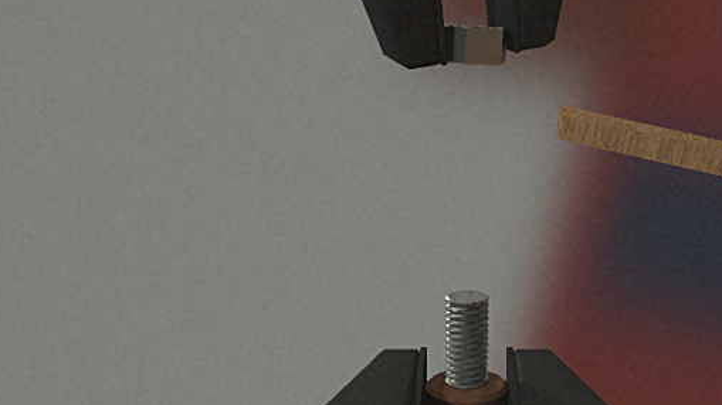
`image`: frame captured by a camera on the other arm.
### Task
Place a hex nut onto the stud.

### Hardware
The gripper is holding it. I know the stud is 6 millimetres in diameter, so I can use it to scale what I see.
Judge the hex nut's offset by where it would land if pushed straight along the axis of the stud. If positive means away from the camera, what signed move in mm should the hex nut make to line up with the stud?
-22.4 mm
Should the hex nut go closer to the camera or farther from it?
Closer
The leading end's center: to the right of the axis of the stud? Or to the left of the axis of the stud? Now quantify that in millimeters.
0.3 mm right
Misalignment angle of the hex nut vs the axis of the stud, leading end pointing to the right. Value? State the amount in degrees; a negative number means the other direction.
-2
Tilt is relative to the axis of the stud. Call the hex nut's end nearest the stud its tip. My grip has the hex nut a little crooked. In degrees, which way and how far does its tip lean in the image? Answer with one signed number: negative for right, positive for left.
2°
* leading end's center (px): [470, 63]
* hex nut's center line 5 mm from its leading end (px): [472, 27]
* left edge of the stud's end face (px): [445, 295]
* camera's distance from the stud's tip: 12.6 cm
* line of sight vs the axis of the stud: 73 degrees
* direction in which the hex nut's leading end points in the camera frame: [-0.04, 0.95, 0.32]
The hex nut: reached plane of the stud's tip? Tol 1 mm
no
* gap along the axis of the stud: 29.0 mm
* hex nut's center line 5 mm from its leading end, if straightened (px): [471, 27]
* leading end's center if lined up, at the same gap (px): [468, 73]
